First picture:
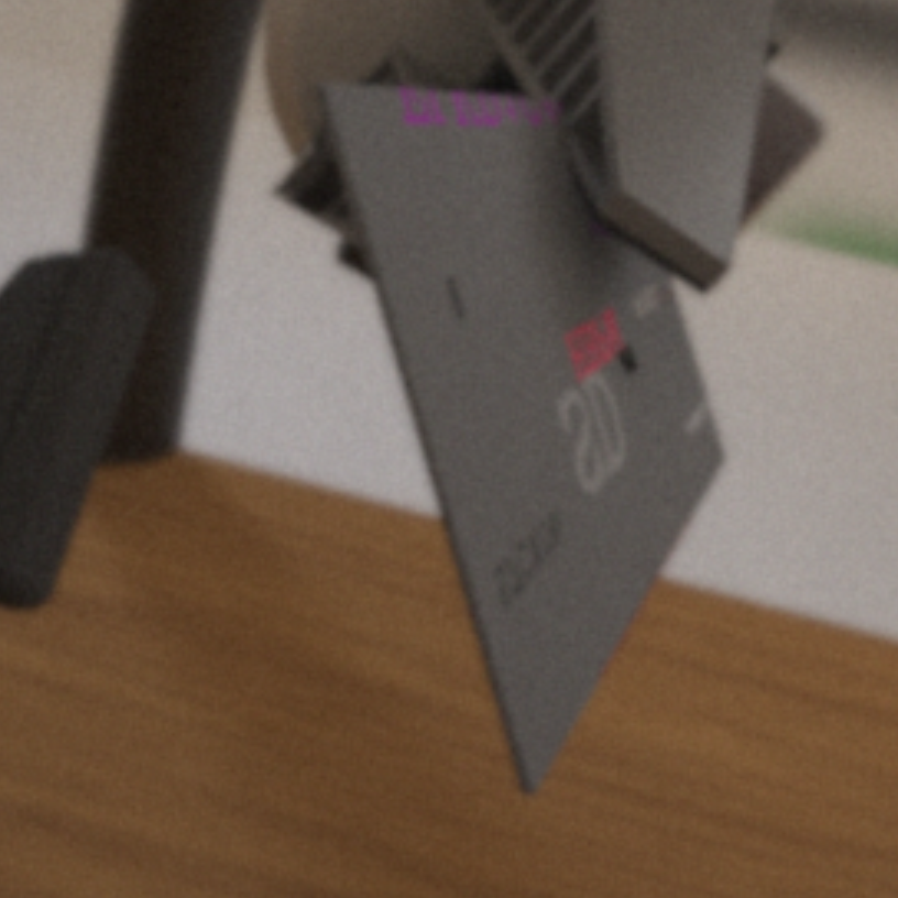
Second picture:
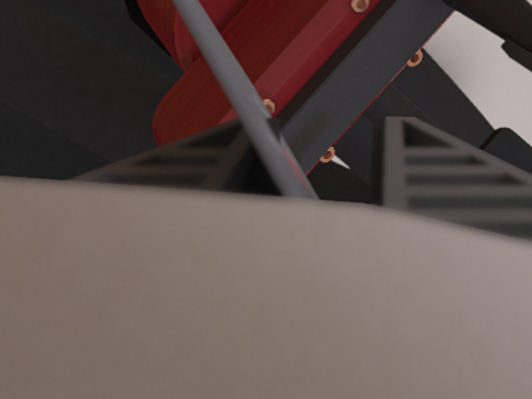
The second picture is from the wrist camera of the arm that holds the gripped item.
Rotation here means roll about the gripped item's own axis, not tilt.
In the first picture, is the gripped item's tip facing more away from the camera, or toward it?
toward
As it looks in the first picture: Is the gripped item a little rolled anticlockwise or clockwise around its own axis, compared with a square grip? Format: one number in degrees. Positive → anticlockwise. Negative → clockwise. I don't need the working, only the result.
-30
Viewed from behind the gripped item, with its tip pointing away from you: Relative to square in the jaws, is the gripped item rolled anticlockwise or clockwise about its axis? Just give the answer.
anticlockwise
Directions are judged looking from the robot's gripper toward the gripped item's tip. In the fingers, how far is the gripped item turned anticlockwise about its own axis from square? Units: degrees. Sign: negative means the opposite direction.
30
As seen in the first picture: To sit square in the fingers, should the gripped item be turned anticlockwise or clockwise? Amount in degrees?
anticlockwise, 30°
